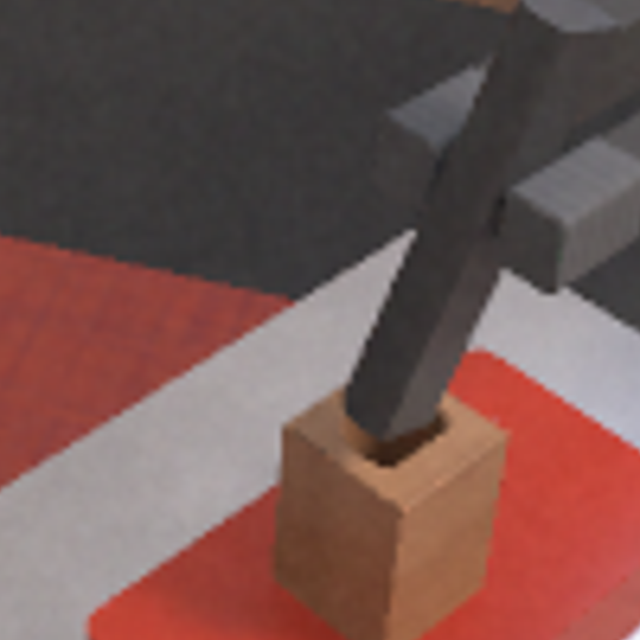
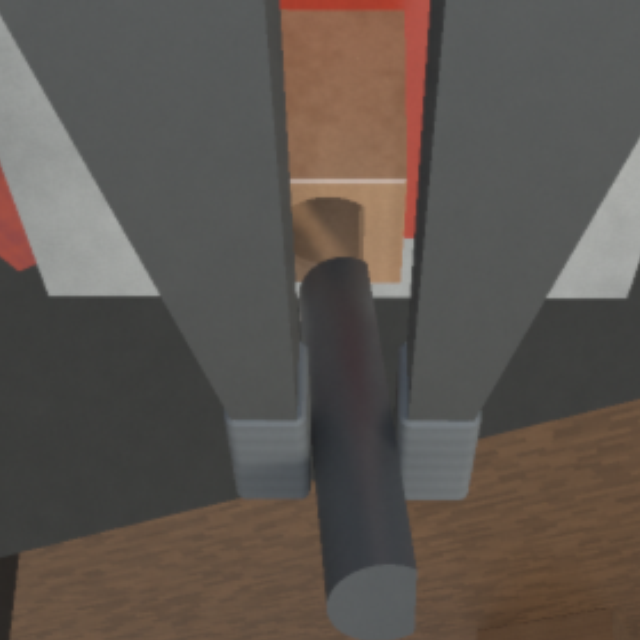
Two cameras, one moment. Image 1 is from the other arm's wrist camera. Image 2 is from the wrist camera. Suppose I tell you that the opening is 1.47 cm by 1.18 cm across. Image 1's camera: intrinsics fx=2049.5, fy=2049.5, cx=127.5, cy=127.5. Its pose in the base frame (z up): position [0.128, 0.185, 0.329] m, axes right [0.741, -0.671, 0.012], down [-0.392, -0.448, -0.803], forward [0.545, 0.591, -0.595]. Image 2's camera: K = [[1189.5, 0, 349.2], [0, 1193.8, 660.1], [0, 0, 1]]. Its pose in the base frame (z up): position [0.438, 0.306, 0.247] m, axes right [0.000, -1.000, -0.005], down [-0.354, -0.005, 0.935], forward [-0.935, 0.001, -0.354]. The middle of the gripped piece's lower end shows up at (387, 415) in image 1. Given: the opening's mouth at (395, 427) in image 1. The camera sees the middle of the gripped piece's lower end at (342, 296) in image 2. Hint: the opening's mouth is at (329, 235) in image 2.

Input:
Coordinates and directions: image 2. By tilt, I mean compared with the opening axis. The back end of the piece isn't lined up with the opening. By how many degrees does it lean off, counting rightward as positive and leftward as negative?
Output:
+5°
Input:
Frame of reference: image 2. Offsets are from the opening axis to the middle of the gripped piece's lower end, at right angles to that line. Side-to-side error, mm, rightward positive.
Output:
2.1 mm
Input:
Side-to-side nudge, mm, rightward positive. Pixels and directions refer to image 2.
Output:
-2.1 mm
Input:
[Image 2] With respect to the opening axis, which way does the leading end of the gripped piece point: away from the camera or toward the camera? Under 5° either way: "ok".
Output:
away
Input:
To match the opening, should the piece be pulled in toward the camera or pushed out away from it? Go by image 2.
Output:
Pulled in
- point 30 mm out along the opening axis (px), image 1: (416, 263)
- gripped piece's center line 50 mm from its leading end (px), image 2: (373, 530)
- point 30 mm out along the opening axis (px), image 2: (326, 410)
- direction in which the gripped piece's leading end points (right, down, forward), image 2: [-0.08, -0.77, 0.63]
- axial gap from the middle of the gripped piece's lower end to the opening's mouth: 7.1 mm
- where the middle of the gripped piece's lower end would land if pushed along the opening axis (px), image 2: (342, 258)
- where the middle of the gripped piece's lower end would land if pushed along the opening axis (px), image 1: (382, 452)
